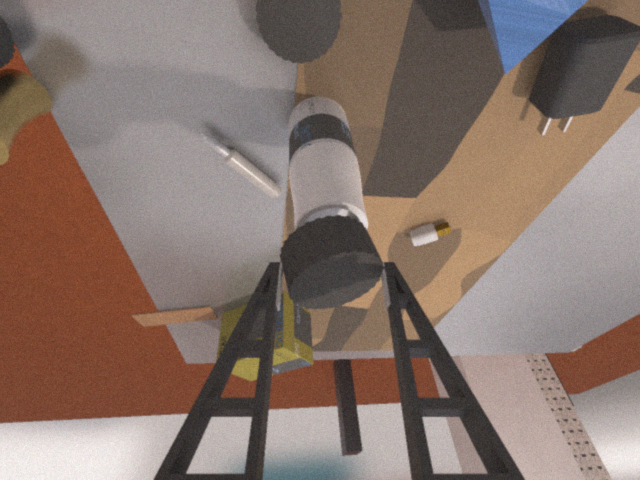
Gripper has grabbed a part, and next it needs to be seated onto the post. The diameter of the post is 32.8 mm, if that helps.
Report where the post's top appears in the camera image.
(331, 230)
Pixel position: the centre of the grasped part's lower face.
(324, 247)
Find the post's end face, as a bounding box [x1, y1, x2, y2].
[296, 204, 366, 251]
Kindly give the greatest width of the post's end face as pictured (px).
70
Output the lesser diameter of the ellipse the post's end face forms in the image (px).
47
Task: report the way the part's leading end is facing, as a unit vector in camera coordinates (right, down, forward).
[-0.26, -0.74, 0.62]
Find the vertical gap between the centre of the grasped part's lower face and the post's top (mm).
12
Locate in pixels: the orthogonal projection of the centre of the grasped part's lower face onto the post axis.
(334, 251)
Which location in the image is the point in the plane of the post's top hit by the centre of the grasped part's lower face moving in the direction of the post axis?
(322, 226)
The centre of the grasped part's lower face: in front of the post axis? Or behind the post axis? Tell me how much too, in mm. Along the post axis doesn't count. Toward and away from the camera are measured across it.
3 mm in front
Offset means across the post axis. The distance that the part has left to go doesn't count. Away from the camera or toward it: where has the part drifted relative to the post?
Toward it
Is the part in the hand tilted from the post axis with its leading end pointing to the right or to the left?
Left
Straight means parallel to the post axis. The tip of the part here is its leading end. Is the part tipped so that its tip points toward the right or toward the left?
Its tip points toward the left.
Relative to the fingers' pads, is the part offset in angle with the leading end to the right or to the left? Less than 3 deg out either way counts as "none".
Left
